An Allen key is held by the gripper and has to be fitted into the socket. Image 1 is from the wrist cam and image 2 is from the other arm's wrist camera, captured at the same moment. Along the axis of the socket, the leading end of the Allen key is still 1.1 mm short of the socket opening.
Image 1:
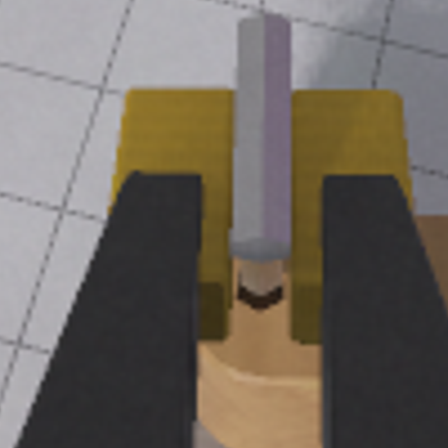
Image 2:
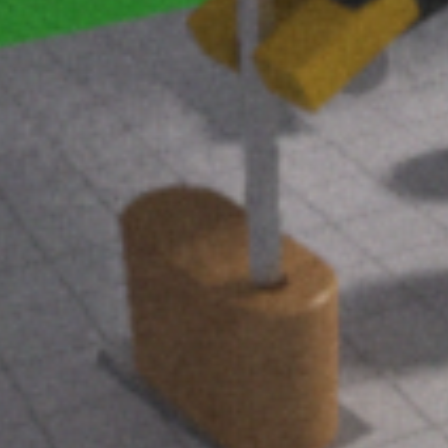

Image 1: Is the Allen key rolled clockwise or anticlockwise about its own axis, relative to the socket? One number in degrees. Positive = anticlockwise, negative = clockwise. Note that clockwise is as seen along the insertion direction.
0
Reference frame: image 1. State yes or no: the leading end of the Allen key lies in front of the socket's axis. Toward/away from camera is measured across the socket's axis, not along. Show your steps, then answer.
Image 1: tip at (260, 273), socket at (260, 285)
Image 2: tip at (265, 277), socket at (270, 281)
Let g be the gap along the axis, d the offset away from image 1's camera, and s the offset to the right in image 1
s ≈ 0.0 mm
In image 1 it looks 1.2 mm out along the axis: 0.36 g + 0.93 d = 1.2
In image 2 it looks 0.6 mm out along the axis: 0.84 g - 0.32 d + 0.44 s = 0.6
Solving: g = 1.1 mm, d = 0.9 mm
So: No
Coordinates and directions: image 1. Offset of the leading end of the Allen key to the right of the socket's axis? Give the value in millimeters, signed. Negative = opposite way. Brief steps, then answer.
Tip at (260, 273), socket at (260, 285)
Gap along the axis ≈ 1.1 mm
Pushed straight in, it lands at (260, 277)
Its miss has a component of 0.2 px to the right
Scale that way ≈ 9.33 px/mm
Offset = 0.2 / 9.33 = 0.0 mm
So: 0.0
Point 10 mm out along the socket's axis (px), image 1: (260, 249)
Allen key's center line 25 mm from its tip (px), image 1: (262, 173)
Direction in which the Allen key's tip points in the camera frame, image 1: [-0.01, 0.60, 0.80]
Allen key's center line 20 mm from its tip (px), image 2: (260, 152)
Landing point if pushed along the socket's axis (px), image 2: (265, 283)
